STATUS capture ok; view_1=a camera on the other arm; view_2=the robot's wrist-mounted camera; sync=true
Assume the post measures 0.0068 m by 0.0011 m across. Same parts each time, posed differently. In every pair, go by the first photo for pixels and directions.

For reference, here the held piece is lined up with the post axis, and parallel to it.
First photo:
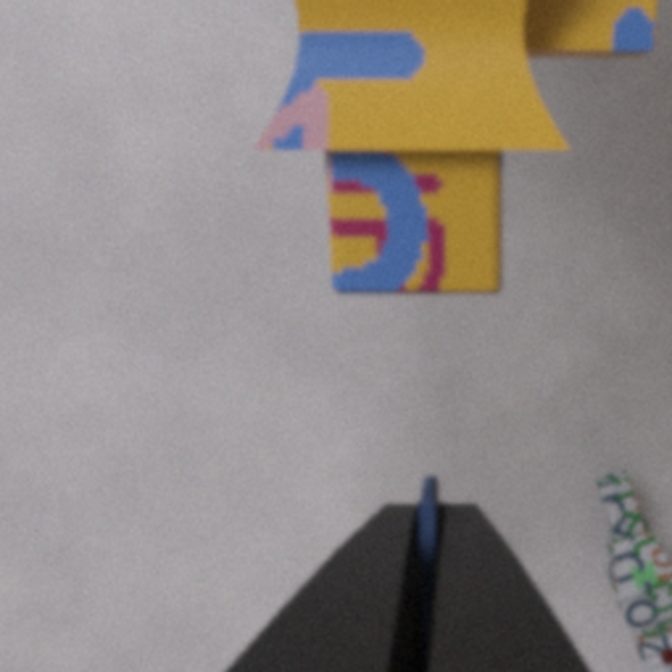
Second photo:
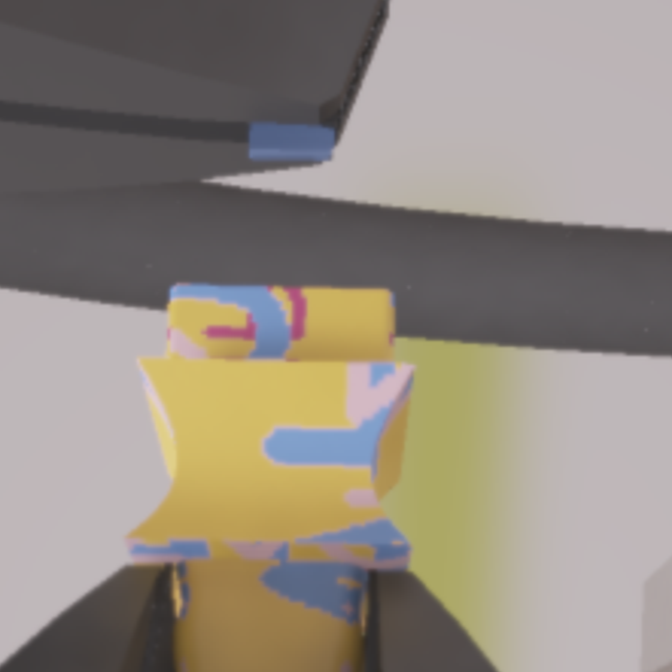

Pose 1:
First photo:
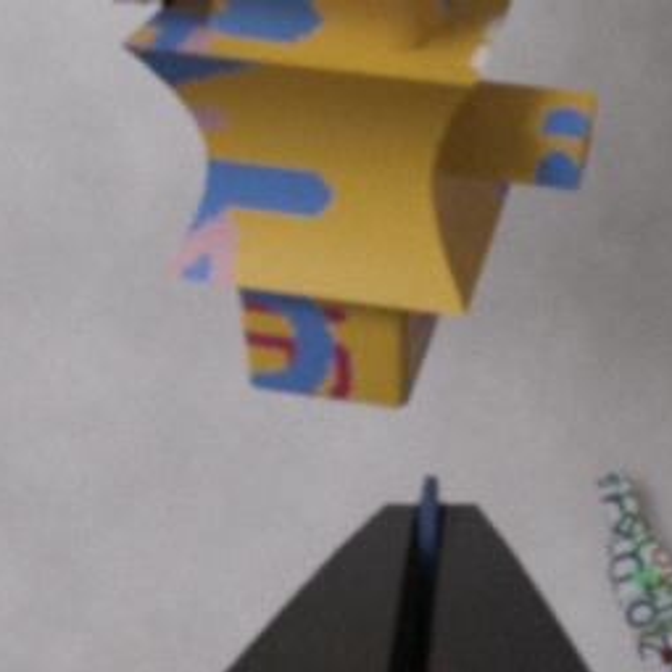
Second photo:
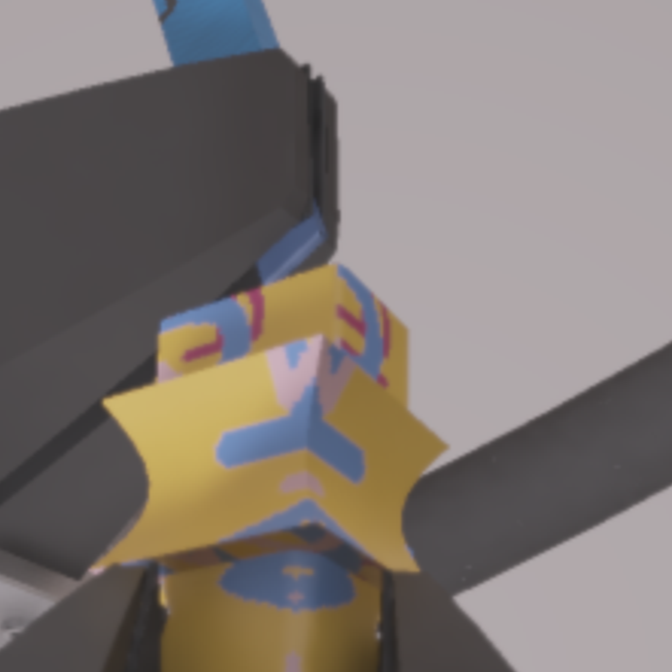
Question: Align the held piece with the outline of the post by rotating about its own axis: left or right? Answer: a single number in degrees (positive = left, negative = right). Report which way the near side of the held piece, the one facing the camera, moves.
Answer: -9
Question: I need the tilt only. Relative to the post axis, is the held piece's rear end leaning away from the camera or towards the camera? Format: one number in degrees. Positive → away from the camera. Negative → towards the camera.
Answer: -23
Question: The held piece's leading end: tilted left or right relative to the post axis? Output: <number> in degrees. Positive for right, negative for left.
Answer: -1

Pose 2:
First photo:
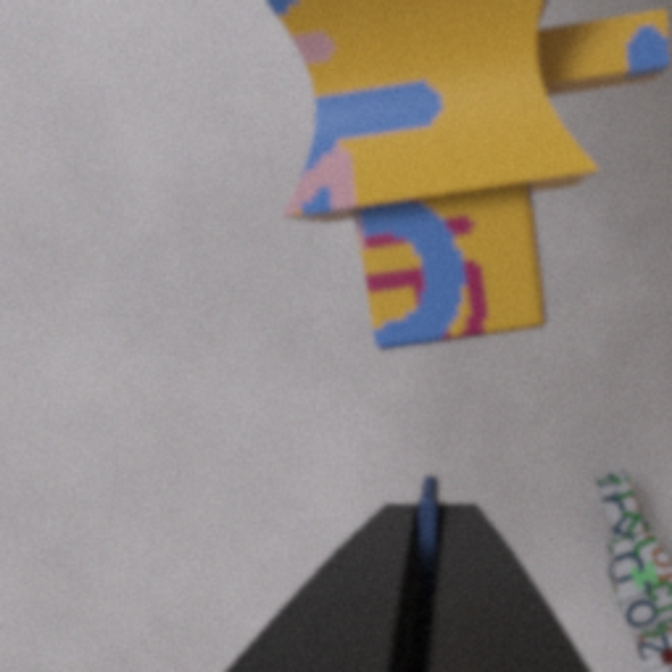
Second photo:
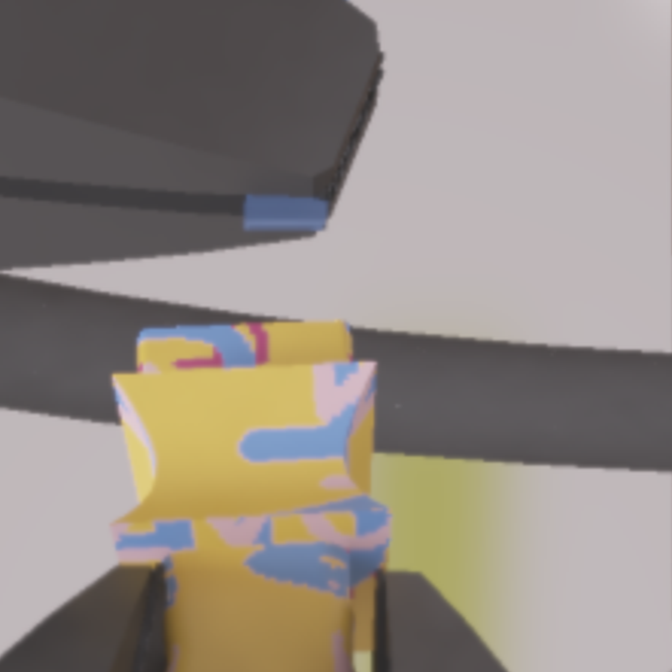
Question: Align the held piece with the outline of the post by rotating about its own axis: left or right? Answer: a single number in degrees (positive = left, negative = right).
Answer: 0
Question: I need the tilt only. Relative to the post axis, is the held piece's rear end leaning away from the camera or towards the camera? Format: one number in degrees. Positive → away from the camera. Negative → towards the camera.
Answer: 5
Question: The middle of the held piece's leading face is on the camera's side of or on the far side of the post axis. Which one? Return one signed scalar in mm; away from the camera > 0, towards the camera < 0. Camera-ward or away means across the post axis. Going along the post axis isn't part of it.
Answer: -3.0
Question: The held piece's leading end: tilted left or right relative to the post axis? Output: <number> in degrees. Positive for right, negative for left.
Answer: 8

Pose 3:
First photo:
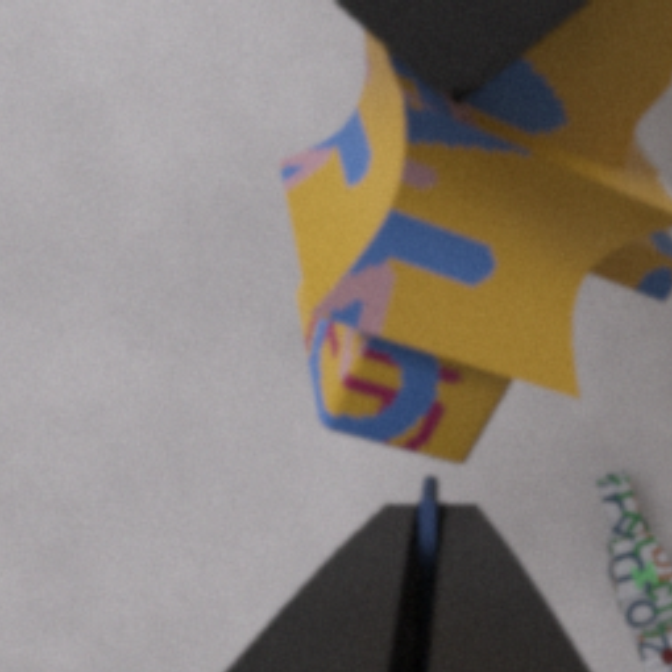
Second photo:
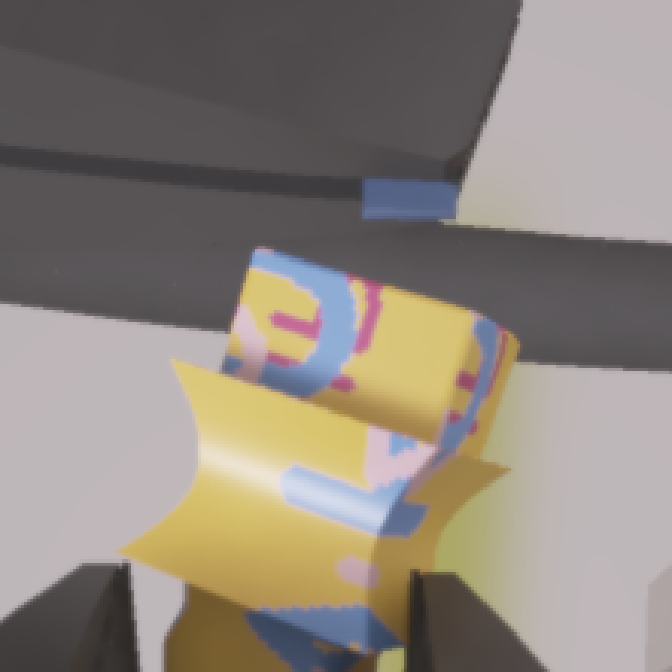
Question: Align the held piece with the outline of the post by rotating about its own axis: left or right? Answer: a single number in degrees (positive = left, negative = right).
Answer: 18
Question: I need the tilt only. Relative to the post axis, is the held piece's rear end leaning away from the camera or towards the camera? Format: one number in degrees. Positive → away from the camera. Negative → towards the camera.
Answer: -21
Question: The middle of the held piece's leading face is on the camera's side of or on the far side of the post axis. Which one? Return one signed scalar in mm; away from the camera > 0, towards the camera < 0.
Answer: -1.1
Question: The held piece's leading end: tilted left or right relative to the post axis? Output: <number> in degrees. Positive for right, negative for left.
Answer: -25

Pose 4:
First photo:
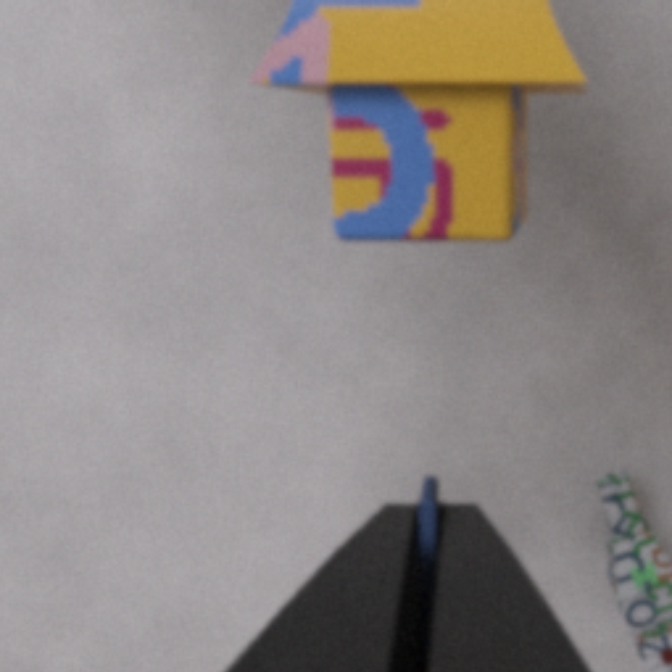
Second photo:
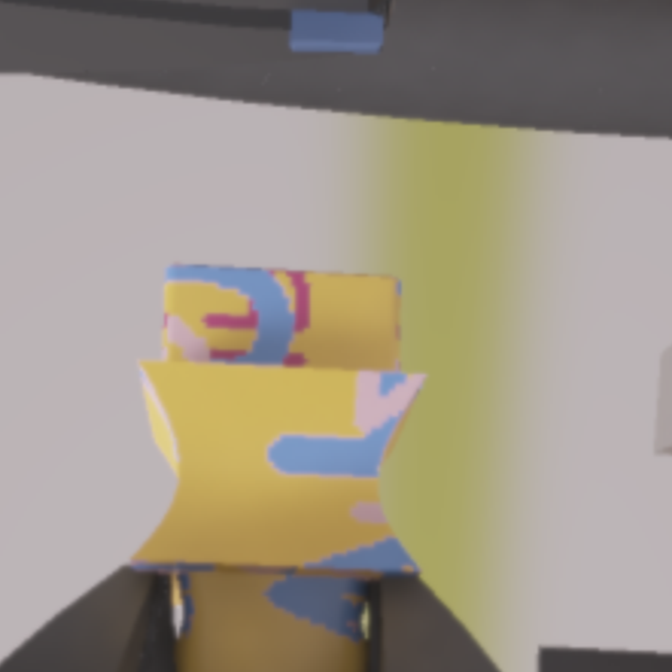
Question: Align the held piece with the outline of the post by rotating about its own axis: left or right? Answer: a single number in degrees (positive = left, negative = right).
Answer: -4
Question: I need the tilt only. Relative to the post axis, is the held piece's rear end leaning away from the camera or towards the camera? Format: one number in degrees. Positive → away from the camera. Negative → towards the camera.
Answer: 0
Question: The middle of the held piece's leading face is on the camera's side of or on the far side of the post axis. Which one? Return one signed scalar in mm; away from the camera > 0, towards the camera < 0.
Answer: -3.6
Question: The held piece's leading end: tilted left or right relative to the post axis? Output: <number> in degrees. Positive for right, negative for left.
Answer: 0
